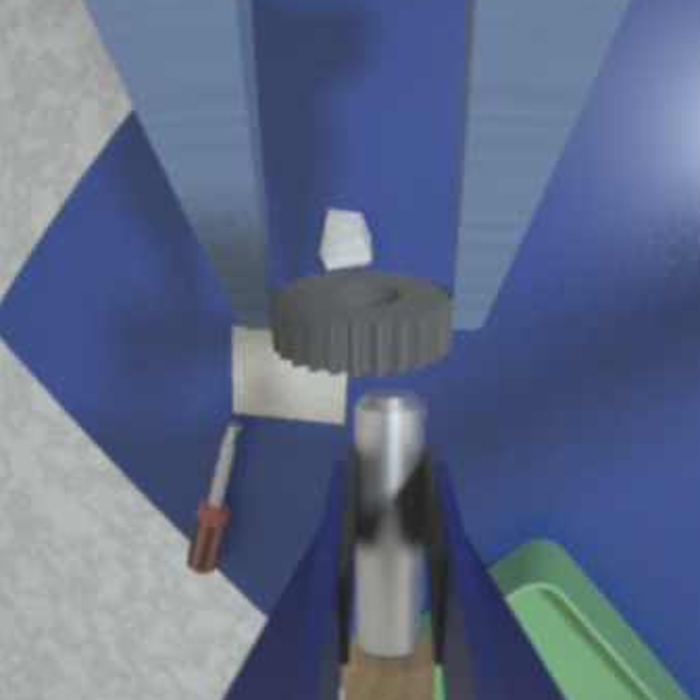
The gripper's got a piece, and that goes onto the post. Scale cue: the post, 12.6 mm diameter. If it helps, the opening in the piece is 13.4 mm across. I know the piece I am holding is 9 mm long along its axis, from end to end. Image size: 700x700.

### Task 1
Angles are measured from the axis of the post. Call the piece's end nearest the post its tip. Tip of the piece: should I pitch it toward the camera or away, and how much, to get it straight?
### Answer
Toward, 13.8°

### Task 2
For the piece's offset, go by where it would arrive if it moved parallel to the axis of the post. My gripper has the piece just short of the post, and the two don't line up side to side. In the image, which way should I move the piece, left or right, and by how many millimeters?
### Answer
Right, 5.0 mm
